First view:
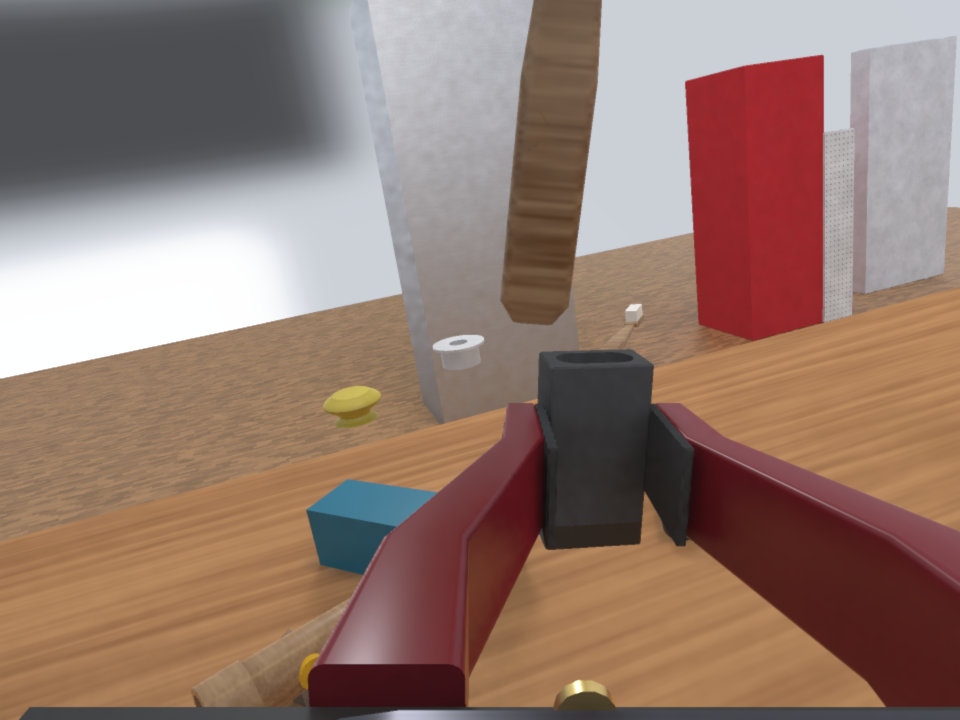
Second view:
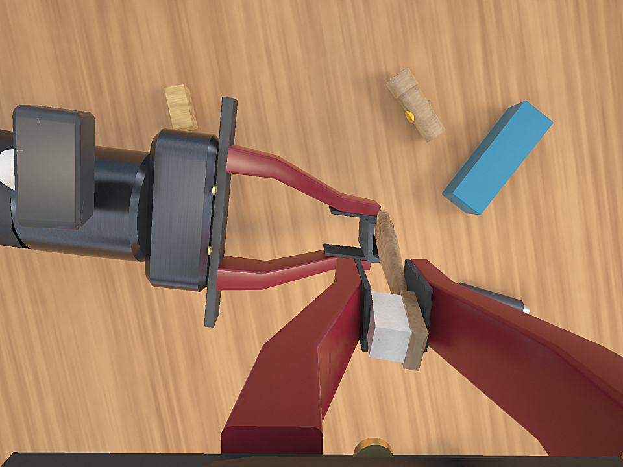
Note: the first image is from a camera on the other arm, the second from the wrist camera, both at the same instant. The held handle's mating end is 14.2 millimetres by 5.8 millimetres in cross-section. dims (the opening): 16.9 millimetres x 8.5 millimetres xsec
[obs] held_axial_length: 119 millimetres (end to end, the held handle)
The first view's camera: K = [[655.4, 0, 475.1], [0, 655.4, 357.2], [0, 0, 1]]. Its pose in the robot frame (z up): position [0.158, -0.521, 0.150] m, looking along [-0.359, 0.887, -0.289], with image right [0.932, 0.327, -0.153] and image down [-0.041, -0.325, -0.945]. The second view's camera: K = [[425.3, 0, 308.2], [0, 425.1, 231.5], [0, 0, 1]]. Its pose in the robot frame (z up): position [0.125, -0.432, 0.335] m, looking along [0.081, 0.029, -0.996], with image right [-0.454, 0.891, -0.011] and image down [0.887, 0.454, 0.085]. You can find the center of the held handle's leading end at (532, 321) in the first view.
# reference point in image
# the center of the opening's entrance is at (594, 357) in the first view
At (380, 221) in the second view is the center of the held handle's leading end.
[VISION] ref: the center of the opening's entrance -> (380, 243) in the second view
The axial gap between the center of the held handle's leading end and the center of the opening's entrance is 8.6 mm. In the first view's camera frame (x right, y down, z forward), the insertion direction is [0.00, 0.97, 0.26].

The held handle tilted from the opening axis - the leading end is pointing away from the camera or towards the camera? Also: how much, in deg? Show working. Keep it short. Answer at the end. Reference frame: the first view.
If it were straight, the held handle would be seen about 78° from end-on
It's seen about 74° from end-on
Its back end leans 78 - 74 = 4° towards the camera, so its leading end points away from the camera
Final answer: 4 degrees away
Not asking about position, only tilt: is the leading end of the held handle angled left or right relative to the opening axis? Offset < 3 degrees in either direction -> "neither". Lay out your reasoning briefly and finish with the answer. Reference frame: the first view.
Leading end at (532, 321)
50 mm back along its center line: (561, 56)
If it were straight, that would be at (539, 58)
The difference has a component of 23.4 px right
At about 5.48 px/mm, that's 23.4 / 5.48 = 4.3 mm
Its back end leans asin(4.3 / 50) = 5° that way, so its leading end points left
Final answer: Left
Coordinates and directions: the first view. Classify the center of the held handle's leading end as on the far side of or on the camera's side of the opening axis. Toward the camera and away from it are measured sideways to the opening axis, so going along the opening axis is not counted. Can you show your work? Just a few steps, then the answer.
The first view: leading end at (532, 321), opening at (594, 357)
The second view: leading end at (380, 221), opening at (380, 243)
Let g be the gap along the axis, d the offset away from the first view's camera, and s the offset to the right in the first view
s ≈ -13.3 mm
In the first view it looks 6.7 mm out along the axis: 0.97 g + 0.25 d + 0.01 s = 6.7
In the second view it looks 6.2 mm across the axis (right is positive): 0.67 d - 0.75 s = 6.2
Solving: g = 8.5 mm, d = -5.6 mm
Final answer: Camera's side
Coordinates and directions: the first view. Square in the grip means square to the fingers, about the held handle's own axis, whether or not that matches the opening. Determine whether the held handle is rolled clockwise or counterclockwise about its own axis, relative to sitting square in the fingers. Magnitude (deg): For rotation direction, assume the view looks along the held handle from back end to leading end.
7 degrees clockwise
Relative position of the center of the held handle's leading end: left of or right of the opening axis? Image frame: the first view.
Left
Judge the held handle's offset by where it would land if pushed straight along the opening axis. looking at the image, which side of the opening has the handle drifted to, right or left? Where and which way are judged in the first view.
left
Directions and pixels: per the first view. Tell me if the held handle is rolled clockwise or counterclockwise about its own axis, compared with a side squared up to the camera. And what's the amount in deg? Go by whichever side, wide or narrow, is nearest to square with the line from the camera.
6 degrees counterclockwise
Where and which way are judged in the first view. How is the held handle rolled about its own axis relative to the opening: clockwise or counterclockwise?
Clockwise
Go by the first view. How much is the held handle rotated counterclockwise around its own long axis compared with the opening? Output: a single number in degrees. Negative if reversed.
-7
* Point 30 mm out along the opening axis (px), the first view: (602, 214)
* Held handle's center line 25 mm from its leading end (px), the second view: (385, 236)
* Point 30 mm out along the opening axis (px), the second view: (391, 260)
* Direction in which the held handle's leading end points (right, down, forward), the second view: [0.09, -0.30, 0.95]
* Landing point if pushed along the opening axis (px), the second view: (378, 218)
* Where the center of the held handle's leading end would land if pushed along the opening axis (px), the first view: (531, 361)
